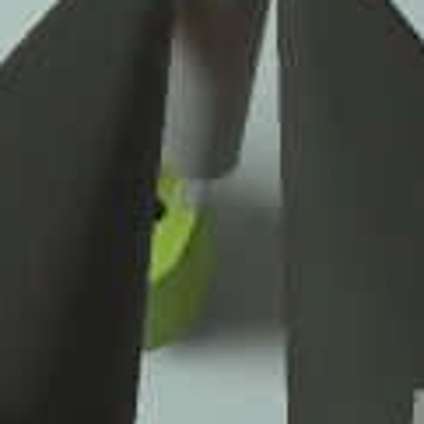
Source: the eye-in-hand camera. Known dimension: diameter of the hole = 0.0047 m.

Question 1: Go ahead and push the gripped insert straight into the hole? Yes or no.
No. Swing the gripped insert's back end 12° left and 18° towards the camera, pivoting on its tip. Move the gripped insert 5.9 mm left and 2.5 mm away from the camera. Then slide it straight in.
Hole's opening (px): [150, 210]
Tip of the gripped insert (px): [189, 201]
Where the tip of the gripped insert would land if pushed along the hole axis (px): [191, 219]
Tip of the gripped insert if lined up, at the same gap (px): [147, 192]
